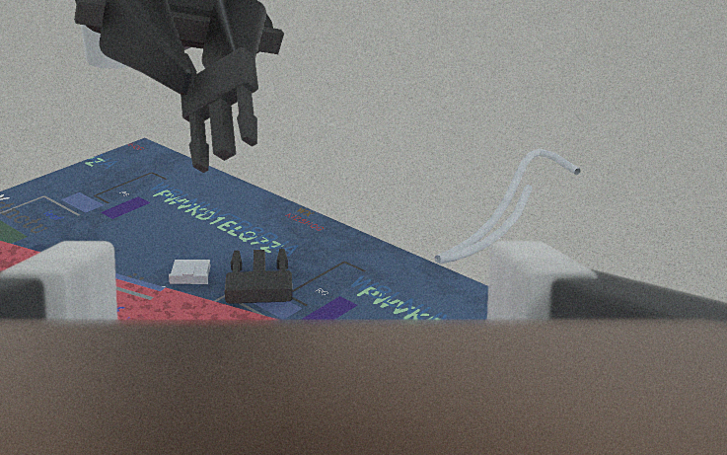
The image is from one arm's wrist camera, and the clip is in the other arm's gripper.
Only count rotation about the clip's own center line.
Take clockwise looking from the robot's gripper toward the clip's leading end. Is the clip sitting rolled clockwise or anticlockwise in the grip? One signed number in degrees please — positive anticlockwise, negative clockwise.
31.2
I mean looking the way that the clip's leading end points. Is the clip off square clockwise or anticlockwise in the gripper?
anticlockwise
